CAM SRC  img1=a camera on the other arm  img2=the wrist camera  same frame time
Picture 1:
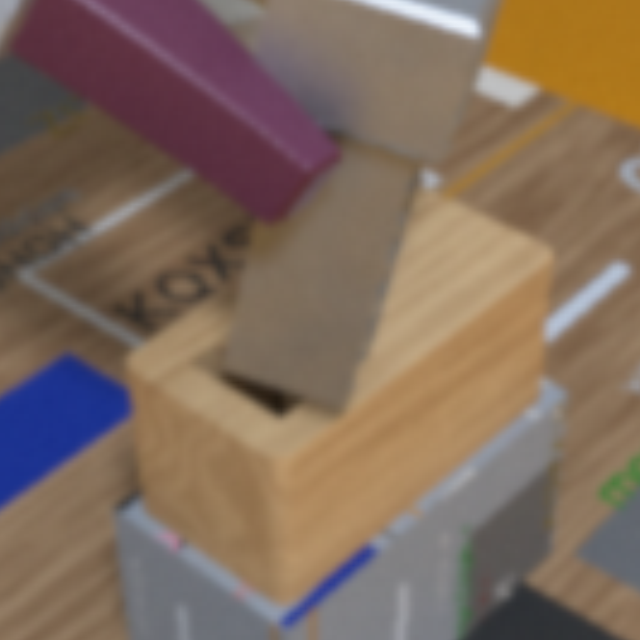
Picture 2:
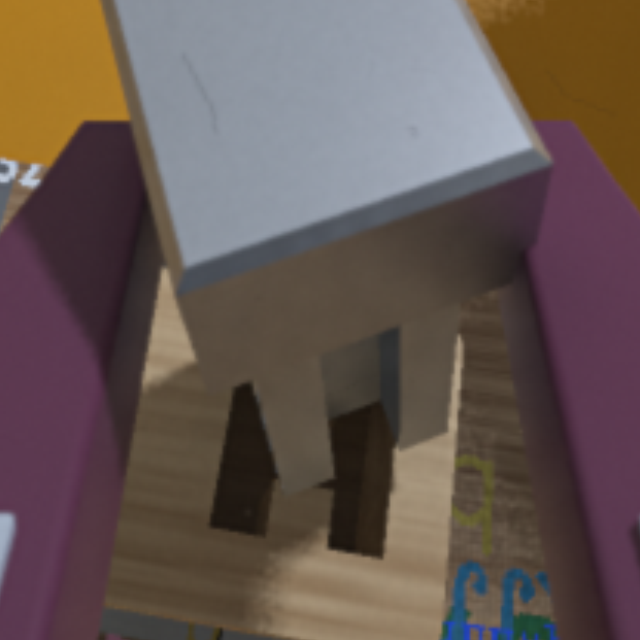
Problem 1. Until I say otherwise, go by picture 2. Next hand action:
Tilt the held part's upper end 9 degrees to the right and 9 degrees toward the bottom of the picture, pivoting on its lower end. Twist it 27 degrees clockwise, as seen from its upper end. Shift the held part 2 mm to the left and 5 mm toward the bottom of the picture. Then push it straight in.
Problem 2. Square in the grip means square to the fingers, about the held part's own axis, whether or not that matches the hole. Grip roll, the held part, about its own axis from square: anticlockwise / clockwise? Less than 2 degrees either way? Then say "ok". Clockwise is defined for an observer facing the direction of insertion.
Anticlockwise
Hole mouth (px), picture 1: x=278, y=359
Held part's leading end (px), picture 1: x=300, y=354
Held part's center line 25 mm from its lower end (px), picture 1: x=339, y=201
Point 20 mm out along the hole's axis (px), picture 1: x=274, y=243
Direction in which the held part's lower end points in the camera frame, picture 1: [-0.21, 0.81, 0.55]
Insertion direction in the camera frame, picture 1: [0.01, 0.80, 0.60]
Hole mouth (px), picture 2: x=310, y=444
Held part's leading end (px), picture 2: x=338, y=378
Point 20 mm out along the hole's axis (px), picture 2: x=333, y=413
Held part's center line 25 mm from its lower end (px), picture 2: x=328, y=276
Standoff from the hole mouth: 5 mm
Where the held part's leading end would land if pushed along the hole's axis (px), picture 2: x=332, y=387
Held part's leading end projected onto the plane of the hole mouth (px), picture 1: x=301, y=382
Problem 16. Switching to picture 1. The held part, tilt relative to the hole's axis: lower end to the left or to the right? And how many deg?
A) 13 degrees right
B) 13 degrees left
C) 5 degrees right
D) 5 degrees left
B
